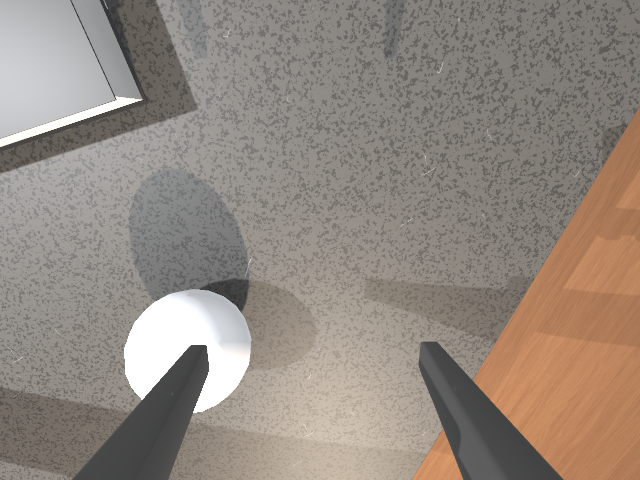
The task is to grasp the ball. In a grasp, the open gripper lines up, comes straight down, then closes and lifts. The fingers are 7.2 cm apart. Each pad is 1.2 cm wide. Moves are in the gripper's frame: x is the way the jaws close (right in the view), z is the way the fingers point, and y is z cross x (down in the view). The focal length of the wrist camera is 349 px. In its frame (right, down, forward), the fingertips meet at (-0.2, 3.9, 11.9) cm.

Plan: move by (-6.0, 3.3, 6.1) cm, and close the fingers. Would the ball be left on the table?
No

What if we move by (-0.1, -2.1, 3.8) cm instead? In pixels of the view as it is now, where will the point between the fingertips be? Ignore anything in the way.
(310, 256)

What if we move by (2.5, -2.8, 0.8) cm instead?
(388, 268)

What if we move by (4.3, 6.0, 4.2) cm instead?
(397, 398)

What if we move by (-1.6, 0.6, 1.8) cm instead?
(272, 340)

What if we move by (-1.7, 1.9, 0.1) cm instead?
(268, 396)

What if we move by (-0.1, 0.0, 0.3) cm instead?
(312, 350)

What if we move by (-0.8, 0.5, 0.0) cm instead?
(291, 366)
